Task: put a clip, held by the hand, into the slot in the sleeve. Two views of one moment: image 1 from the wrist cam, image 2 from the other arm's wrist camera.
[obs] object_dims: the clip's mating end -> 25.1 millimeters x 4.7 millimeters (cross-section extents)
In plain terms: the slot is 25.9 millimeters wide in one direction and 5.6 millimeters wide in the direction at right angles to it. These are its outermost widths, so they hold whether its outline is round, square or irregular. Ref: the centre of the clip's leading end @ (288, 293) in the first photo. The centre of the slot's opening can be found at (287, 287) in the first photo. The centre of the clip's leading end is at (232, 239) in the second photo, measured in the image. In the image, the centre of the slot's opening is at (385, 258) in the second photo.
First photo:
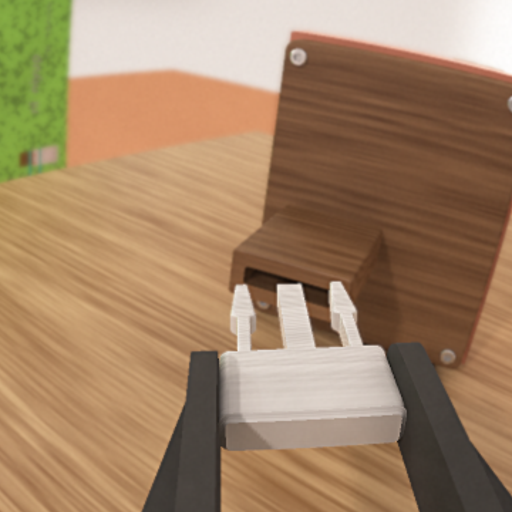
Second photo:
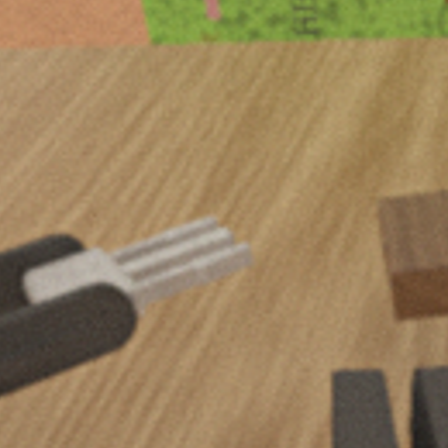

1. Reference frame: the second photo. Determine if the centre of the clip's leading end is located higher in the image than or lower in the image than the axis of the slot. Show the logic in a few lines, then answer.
Tip at (232, 239), slot at (385, 258)
Gap along the axis ≈ 33.9 mm
Pushed straight in, it lands at (383, 220)
Its miss has a component of 37.9 px toward the top of the picture
Scale that way ≈ 4.37 px/mm
Offset = 37.9 / 4.37 = 8.7 mm
=> higher

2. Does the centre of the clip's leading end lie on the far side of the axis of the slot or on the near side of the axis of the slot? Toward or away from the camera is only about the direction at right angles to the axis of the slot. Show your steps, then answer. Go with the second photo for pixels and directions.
The second photo: tip at (232, 239), slot at (385, 258)
The first photo: tip at (288, 293), slot at (287, 287)
Let g be the gap along the axis, d the offset away from the second photo's camera, and s the offset downward in the second photo
s ≈ -8.7 mm
In the second photo it looks 33.2 mm out along the axis: 1.0 g + 0.04 d = 33.2
In the first photo it looks 0.8 mm out along the axis: 0.5 g + 0.74 d + 0.44 s = 0.8
Solving: g = 33.9 mm, d = -16.6 mm
=> near side

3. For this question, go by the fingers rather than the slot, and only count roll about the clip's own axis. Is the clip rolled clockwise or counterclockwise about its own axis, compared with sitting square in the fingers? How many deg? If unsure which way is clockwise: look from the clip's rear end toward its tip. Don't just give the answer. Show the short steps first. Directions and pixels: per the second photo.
Across its tip, its midline runs from (230, 230) to (234, 248)
Square in the fingers, that would run from (230, 230) to (234, 248)
So it's rolled about 0°
=> 0 degrees

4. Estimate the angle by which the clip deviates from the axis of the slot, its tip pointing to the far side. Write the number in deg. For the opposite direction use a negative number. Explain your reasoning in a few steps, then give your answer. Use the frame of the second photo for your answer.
If it were straight, the clip would be seen about 95° from end-on
It's seen about 74° from end-on
Its rear end leans 95 - 74 = 21° to the near side, so its tip points to the far side
=> 21

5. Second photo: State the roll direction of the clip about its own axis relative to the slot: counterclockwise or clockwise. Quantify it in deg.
counterclockwise, 8 degrees

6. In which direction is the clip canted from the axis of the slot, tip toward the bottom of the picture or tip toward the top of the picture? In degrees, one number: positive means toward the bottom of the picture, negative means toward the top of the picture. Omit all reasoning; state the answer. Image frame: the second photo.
-13

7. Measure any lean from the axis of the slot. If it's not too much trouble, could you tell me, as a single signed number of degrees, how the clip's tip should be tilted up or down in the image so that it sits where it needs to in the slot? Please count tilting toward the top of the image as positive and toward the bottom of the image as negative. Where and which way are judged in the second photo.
-13°
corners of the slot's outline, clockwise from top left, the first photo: (244, 265), (333, 290), (330, 308), (242, 283)
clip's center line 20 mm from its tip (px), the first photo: (298, 344)
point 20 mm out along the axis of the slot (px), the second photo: (301, 268)
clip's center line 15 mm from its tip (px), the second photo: (170, 262)
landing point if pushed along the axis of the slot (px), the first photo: (330, 242)
